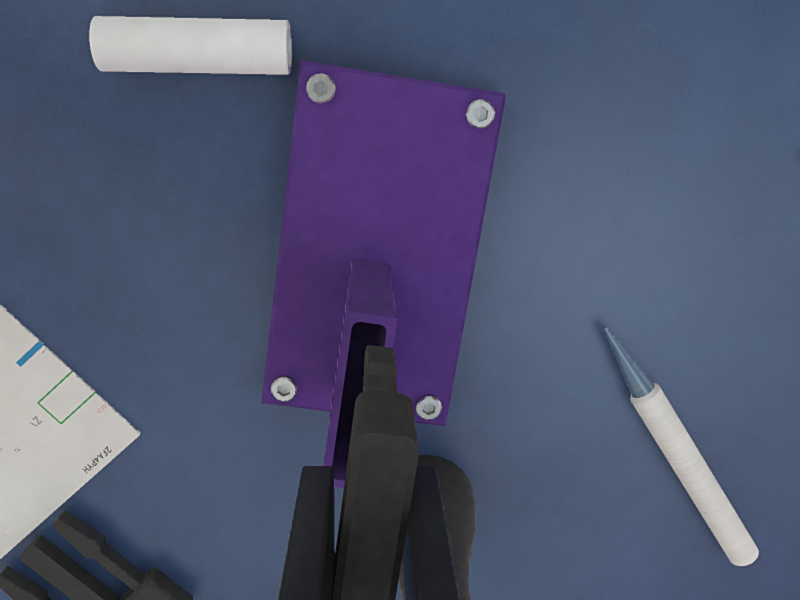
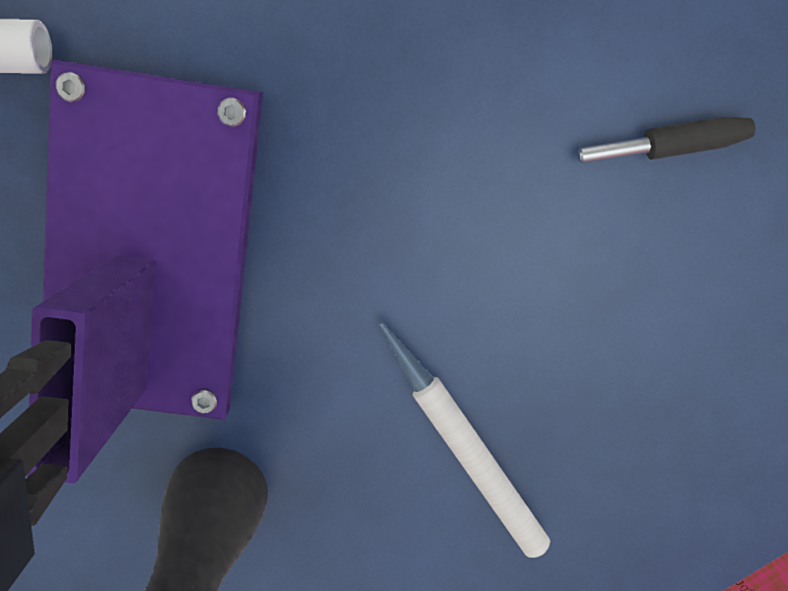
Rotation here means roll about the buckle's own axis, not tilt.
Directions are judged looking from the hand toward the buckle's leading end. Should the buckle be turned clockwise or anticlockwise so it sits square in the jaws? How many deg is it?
7 degrees anticlockwise
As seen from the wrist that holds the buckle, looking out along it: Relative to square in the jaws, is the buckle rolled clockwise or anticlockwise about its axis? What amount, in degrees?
7 degrees clockwise
